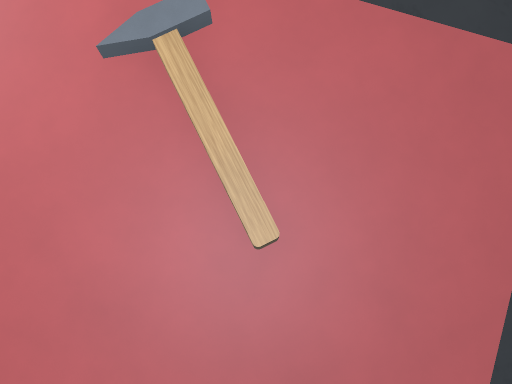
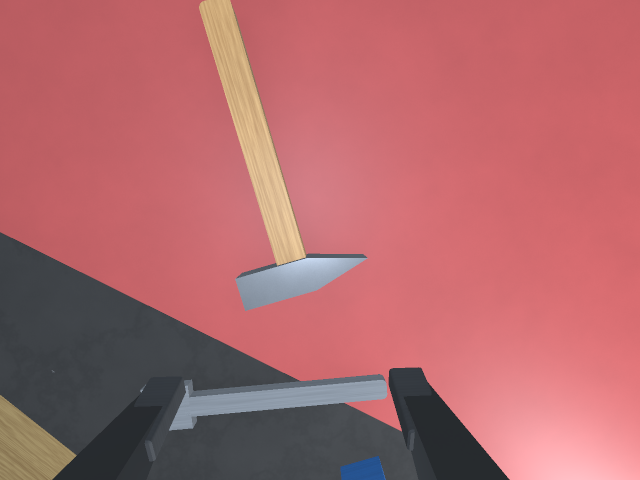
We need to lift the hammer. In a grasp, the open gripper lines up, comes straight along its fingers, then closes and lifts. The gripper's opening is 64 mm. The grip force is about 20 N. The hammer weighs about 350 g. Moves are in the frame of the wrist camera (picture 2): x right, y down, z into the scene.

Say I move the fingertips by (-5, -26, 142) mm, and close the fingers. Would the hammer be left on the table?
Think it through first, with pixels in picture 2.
Open fingertips: (255, 265) and (343, 262)
Their height above the table: 7 mm
Way in: a finger hits the hammer at (250, 279).
Answer: Yes.

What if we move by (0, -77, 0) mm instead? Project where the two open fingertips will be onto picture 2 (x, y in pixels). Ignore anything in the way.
(185, 138) and (388, 133)

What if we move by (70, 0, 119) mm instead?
(361, 308) and (457, 304)

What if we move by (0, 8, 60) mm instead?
(233, 348) and (364, 343)

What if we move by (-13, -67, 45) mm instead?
(195, 192) and (338, 188)

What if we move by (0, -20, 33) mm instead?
(216, 302) and (372, 297)

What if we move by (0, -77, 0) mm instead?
(185, 138) and (388, 132)

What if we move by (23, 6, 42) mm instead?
(275, 356) and (420, 350)
